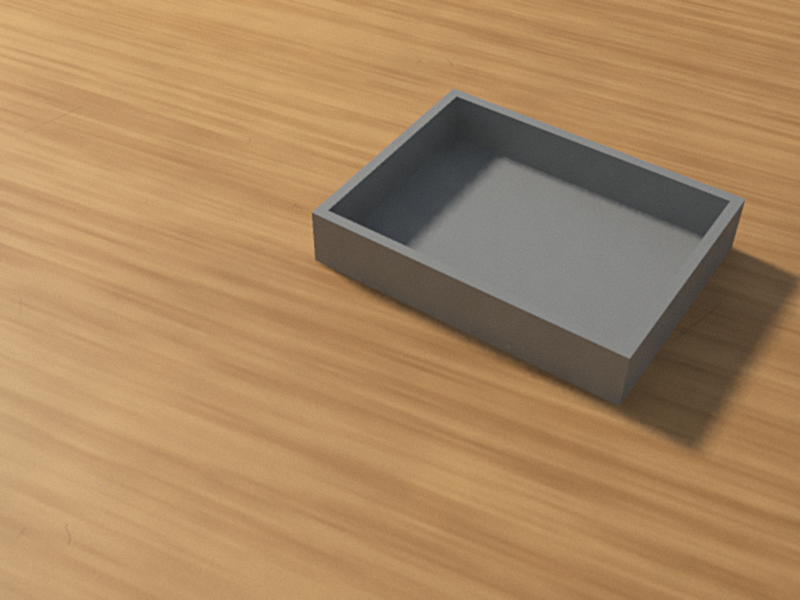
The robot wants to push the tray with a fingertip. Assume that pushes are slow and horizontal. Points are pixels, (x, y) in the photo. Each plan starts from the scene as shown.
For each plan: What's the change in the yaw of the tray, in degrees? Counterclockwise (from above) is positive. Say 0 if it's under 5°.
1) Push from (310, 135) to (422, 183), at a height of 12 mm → 0
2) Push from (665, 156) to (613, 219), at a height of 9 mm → -15
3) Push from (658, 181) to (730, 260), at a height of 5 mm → -17
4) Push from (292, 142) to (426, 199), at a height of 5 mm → 0
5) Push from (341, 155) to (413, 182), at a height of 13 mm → 0
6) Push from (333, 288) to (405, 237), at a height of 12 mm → -14
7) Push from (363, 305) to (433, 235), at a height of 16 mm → -14
